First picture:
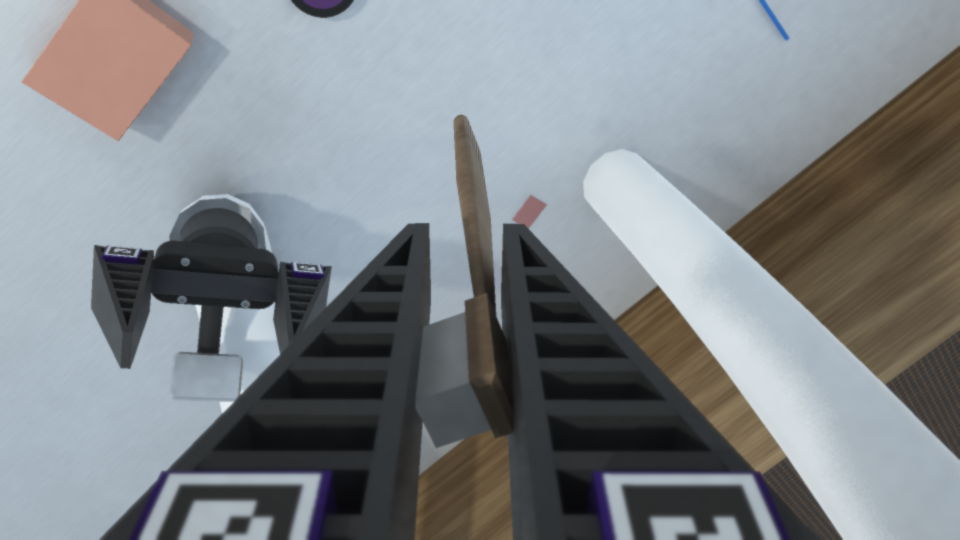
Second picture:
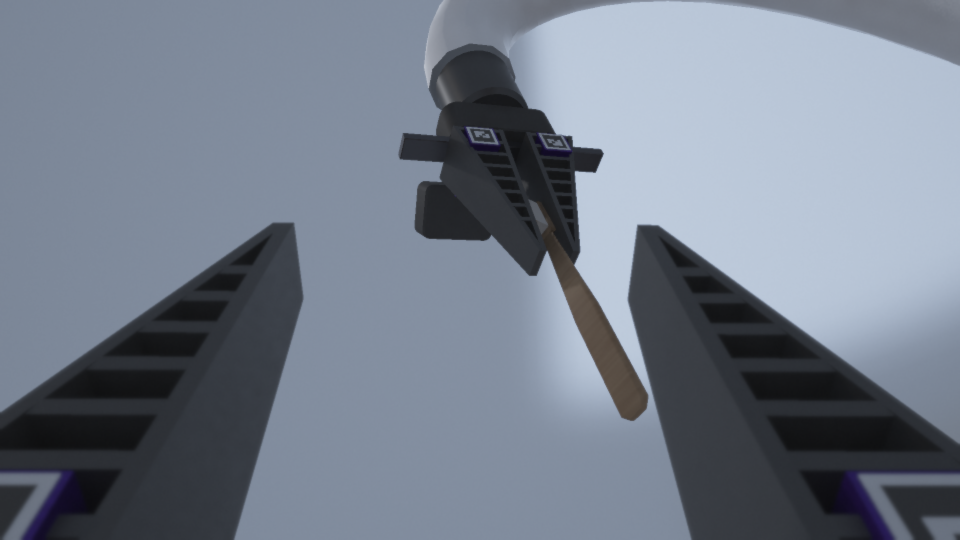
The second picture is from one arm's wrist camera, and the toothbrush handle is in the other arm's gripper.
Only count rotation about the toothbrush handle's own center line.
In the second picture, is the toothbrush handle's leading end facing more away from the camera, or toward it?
Toward
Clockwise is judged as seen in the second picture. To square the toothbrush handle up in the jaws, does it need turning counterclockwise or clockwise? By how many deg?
21 degrees counterclockwise
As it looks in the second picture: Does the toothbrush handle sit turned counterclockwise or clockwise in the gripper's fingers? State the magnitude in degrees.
21 degrees clockwise
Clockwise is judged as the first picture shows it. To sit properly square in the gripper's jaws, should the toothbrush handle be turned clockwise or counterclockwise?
Clockwise
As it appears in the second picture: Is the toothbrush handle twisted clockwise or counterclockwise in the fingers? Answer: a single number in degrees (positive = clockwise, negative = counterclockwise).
21
